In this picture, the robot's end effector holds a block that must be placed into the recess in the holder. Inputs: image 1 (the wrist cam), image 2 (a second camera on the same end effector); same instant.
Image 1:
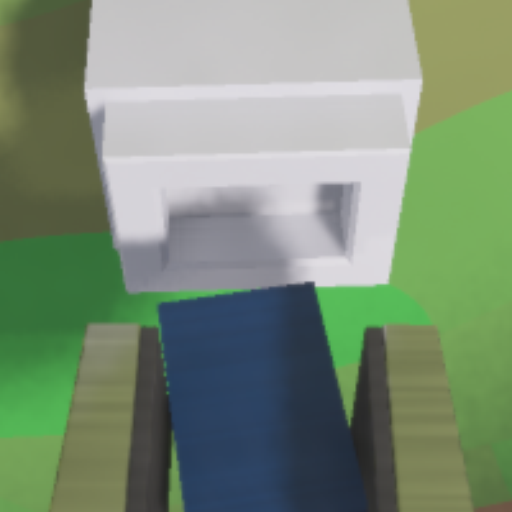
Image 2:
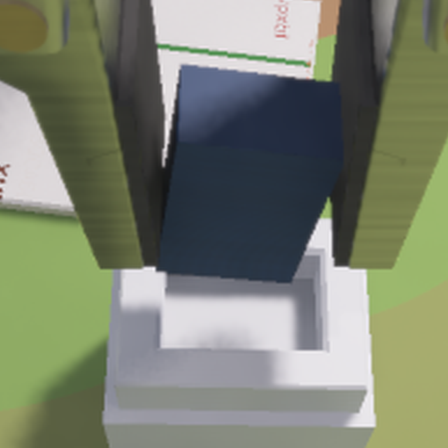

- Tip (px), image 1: [236, 316]
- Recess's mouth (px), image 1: [257, 228]
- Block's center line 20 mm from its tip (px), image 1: [270, 498]
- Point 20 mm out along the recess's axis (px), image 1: [264, 389]
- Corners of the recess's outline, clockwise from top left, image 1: [159, 192], [354, 186], [346, 261], [168, 267]
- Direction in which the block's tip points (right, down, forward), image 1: [-0.17, -0.78, 0.61]
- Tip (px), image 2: [224, 244]
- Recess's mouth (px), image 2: [242, 297]
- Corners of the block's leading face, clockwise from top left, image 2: [158, 204], [289, 217], [290, 284], [155, 272]
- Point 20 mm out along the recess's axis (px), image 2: [248, 211]
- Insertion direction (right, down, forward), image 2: [-0.04, 0.41, 0.91]
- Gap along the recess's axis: 11.8 mm
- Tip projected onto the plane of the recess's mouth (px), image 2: [222, 291]
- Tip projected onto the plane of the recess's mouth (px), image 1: [233, 225]

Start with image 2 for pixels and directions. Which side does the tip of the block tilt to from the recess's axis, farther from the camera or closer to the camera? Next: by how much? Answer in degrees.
0°

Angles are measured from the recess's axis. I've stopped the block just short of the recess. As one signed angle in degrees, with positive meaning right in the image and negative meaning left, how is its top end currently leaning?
7°

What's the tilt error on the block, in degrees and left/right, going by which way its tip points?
7° left

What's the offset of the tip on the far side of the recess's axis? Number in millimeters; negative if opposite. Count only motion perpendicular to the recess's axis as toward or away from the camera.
0.7

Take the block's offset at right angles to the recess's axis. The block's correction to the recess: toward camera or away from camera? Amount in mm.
Toward camera, 0.7 mm.
